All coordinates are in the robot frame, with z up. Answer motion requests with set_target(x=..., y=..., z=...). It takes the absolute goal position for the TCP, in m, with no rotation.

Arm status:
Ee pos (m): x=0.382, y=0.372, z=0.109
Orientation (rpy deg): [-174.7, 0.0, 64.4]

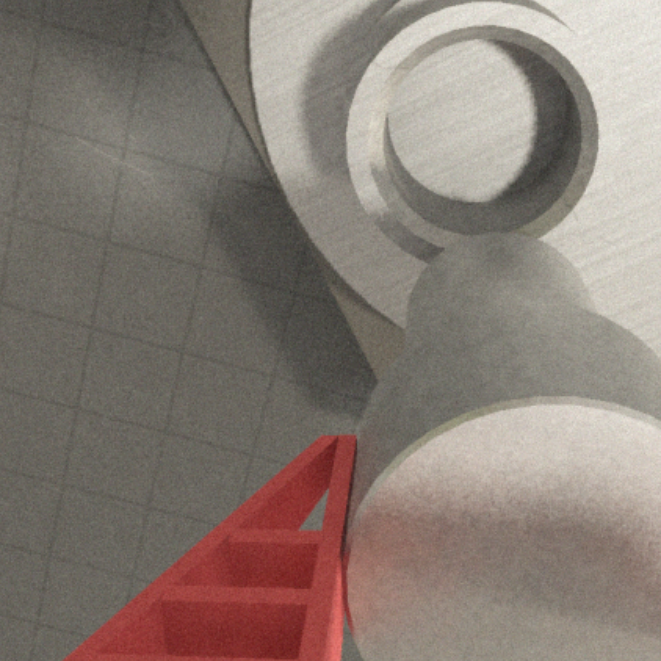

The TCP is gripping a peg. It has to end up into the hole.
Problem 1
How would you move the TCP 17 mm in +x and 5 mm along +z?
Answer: set_target(x=0.399, y=0.372, z=0.114)
